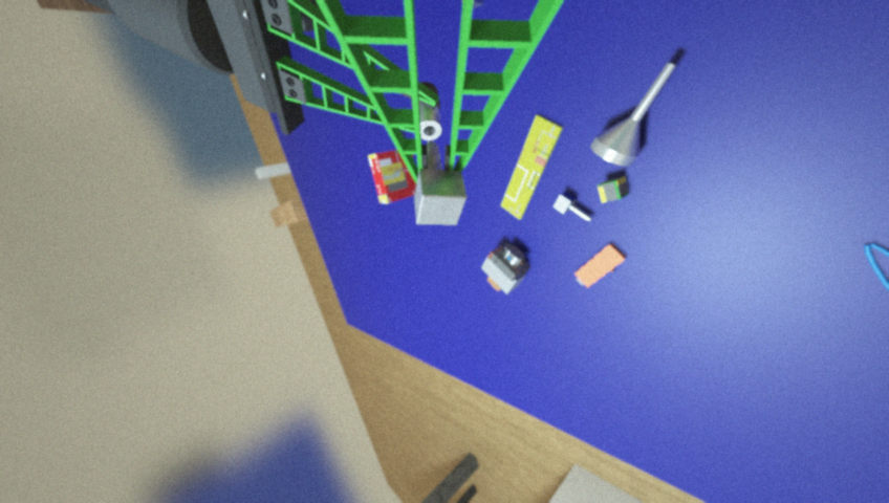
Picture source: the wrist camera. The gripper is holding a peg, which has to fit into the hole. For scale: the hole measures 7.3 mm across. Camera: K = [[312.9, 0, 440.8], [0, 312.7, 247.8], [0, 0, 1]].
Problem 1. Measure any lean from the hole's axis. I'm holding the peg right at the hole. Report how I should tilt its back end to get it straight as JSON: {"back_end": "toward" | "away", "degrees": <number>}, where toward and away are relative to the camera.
{"back_end": "away", "degrees": 4}
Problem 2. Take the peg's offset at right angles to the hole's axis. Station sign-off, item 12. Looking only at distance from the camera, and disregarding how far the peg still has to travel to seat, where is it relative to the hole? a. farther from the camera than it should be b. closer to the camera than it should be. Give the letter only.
b
